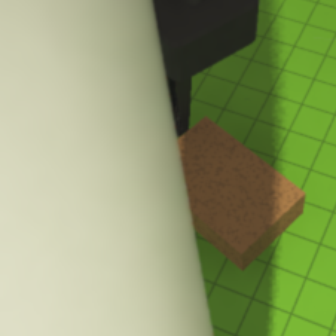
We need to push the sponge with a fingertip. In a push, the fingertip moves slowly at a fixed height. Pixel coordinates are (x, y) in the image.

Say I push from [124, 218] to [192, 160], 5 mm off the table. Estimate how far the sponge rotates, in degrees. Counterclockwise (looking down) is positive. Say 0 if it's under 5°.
-38
